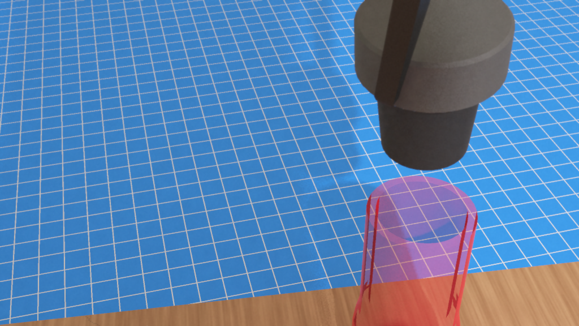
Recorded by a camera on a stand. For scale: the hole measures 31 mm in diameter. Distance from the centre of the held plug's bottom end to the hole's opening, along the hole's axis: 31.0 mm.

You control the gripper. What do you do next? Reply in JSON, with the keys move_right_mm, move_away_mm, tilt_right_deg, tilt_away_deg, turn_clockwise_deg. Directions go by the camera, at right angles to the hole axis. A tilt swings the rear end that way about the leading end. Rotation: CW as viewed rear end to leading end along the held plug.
{"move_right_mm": 2.2, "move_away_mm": 1.7, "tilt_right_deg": 2, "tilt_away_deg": 6, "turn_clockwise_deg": 0}
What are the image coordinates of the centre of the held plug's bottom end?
[424, 140]
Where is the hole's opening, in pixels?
[421, 210]
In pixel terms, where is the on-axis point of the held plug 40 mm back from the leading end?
[432, 32]
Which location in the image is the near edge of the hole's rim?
[417, 242]
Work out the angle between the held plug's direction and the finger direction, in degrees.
12.0 degrees
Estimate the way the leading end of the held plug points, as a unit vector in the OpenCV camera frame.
[0.07, 0.72, 0.69]
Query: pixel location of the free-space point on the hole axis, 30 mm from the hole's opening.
[431, 140]
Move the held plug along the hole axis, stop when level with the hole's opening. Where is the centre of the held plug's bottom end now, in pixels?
[414, 213]
